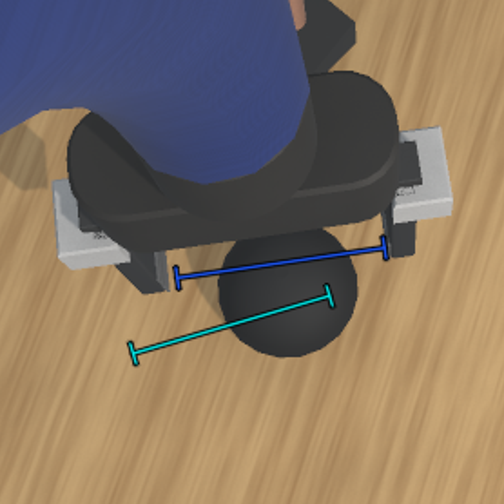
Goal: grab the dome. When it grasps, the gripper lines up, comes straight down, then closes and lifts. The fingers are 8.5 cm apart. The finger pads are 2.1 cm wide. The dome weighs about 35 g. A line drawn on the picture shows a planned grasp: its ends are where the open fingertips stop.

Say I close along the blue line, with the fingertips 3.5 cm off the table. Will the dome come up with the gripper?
No
